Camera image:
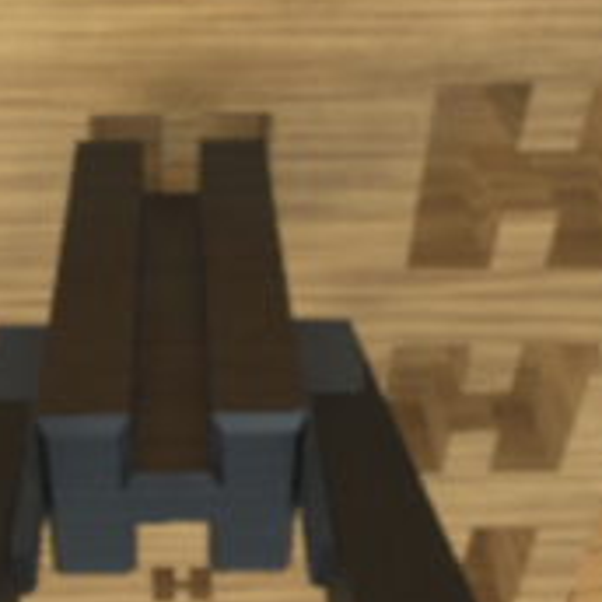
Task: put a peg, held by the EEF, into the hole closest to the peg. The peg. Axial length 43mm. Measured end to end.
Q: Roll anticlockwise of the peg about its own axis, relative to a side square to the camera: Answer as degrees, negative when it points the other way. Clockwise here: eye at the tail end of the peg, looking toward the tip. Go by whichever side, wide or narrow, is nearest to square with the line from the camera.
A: 0
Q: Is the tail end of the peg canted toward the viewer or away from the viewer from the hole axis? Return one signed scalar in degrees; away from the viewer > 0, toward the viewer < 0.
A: 0
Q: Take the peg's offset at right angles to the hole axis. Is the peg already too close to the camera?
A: Yes
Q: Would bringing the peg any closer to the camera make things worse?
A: Yes
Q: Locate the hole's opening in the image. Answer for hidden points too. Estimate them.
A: [182, 186]
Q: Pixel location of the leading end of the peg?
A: [171, 204]
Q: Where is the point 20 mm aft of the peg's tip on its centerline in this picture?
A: [171, 319]
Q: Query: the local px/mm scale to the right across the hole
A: 6.6
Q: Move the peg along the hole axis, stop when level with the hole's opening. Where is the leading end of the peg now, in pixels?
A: [170, 166]
